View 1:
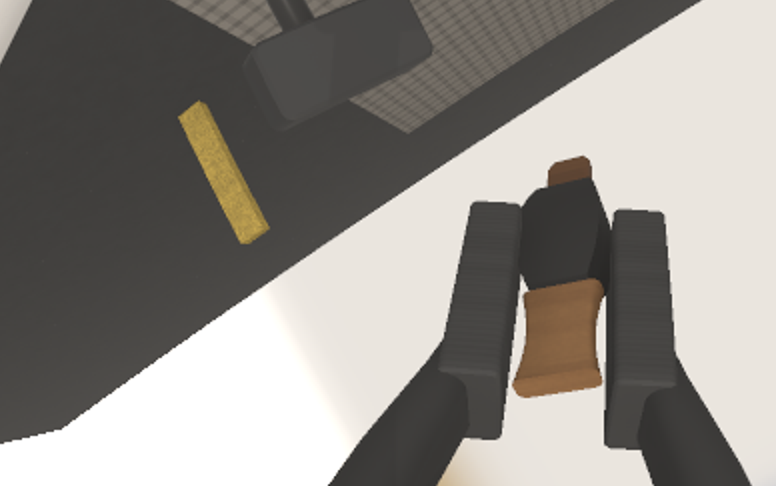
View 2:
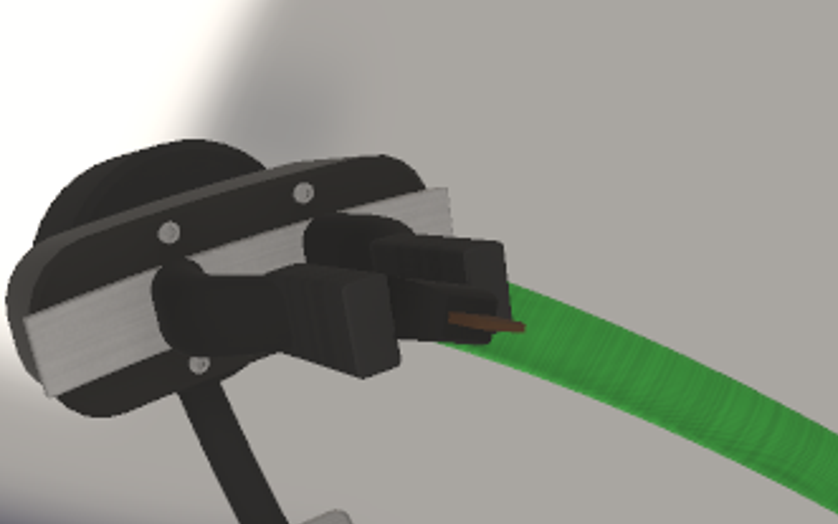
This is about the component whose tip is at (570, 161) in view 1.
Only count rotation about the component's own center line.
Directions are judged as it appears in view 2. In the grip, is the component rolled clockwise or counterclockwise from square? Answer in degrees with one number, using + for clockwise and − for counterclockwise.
20.2

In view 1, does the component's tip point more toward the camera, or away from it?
Away

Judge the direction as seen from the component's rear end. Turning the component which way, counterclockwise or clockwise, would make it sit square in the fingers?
Clockwise

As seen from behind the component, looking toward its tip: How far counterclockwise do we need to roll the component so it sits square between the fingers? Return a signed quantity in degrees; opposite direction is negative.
-20.2
